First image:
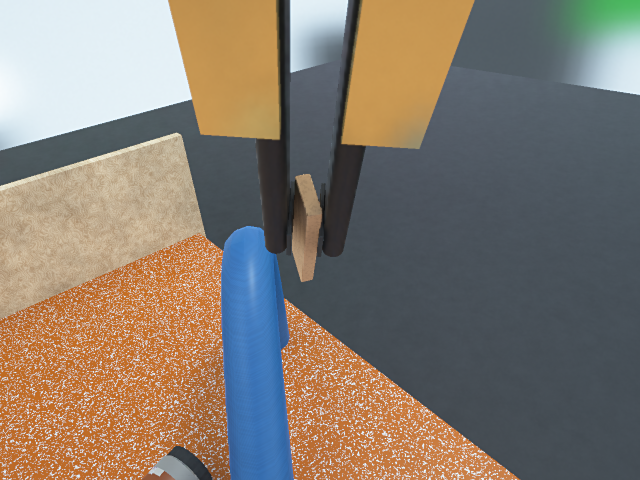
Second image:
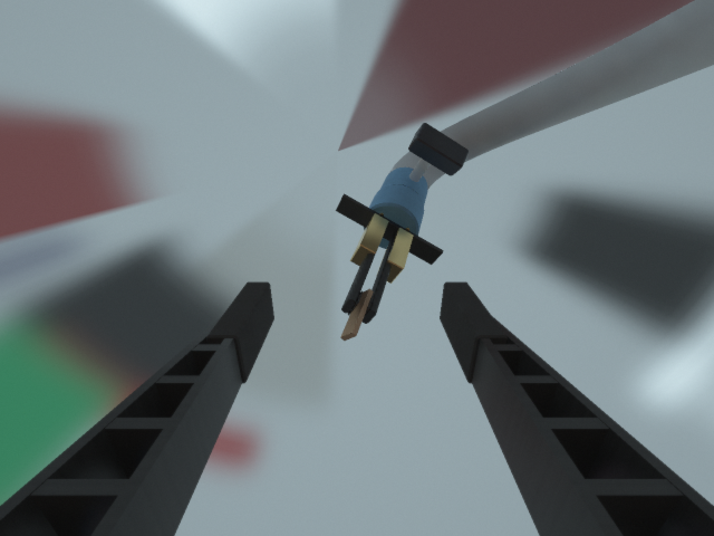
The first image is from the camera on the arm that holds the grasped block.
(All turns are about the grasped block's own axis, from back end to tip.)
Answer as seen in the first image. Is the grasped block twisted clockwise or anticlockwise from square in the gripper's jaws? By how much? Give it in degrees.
anticlockwise, 18°
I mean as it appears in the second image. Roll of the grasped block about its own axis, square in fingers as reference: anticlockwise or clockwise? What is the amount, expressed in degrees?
clockwise, 18°
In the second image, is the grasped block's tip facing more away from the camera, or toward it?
toward
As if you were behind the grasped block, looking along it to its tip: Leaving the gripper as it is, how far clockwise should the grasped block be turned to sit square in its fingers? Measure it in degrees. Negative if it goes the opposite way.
18
